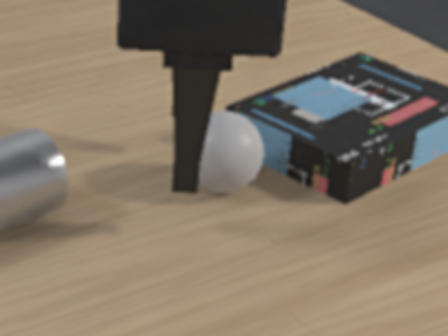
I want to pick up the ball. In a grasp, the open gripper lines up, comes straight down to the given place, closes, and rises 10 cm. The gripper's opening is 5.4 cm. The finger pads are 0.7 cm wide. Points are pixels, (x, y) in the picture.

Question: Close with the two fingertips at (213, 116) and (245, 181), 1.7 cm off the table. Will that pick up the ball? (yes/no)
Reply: yes
